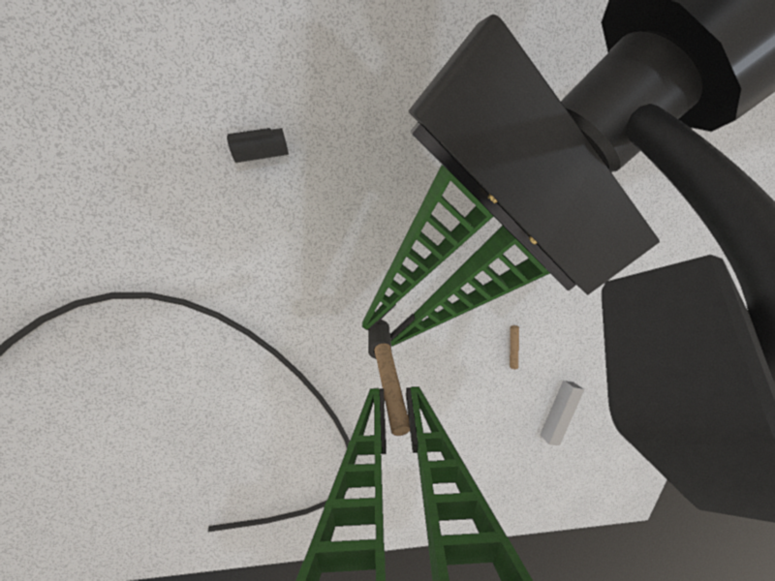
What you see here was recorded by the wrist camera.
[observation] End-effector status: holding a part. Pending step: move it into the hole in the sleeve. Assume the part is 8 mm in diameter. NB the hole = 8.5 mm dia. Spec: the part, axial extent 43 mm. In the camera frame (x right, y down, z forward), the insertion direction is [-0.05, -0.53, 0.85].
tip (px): (382, 348)
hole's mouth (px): (379, 351)
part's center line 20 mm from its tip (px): (390, 382)
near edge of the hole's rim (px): (379, 346)
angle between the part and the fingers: 10°
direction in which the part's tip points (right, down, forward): [-0.18, -0.61, 0.77]
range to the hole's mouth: 20.1 cm
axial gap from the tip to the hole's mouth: 28 mm
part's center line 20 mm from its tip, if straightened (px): (384, 379)
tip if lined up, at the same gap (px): (381, 387)
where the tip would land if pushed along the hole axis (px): (380, 314)
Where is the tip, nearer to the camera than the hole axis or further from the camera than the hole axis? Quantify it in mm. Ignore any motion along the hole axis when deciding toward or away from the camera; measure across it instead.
28 mm nearer
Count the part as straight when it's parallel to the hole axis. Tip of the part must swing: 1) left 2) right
2
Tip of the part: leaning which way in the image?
Left
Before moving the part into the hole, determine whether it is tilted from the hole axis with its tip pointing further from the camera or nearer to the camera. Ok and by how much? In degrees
7° nearer
